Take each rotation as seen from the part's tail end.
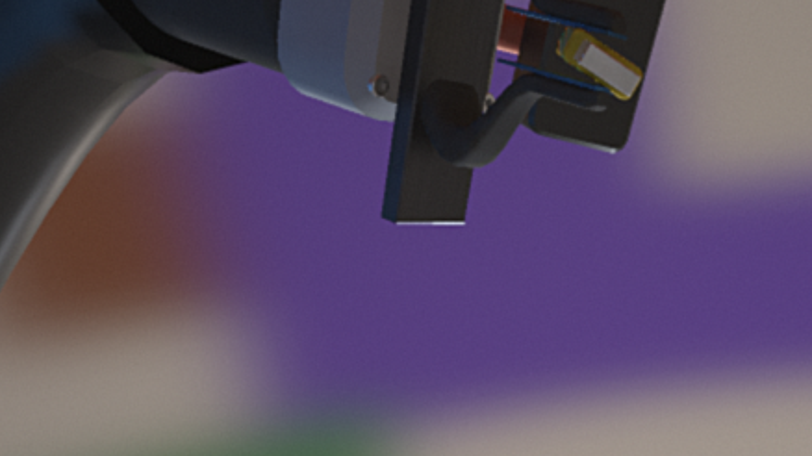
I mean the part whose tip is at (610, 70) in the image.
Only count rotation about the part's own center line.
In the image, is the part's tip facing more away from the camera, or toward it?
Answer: toward
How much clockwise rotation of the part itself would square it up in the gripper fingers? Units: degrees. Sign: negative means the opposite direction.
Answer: 19.1
